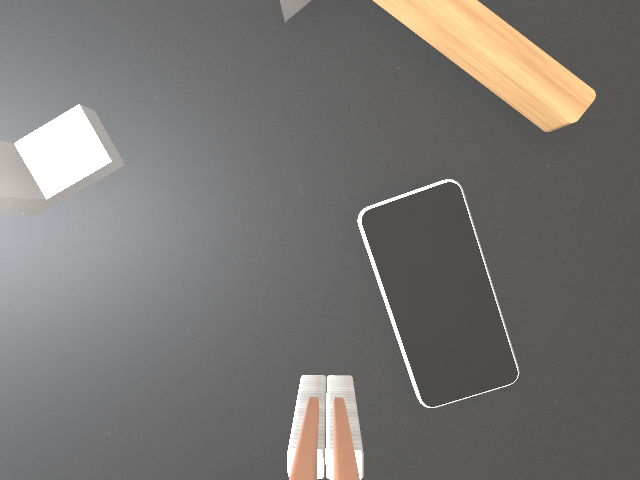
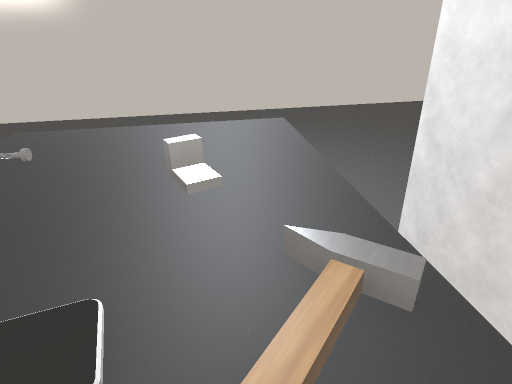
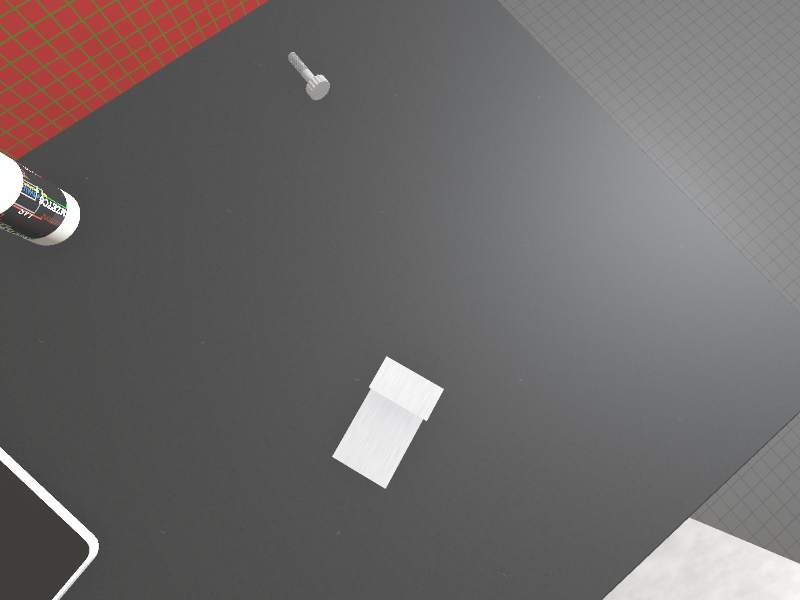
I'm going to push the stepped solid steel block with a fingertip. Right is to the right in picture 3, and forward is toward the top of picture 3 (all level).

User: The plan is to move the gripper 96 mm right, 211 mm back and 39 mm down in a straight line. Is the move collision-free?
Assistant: Yes.
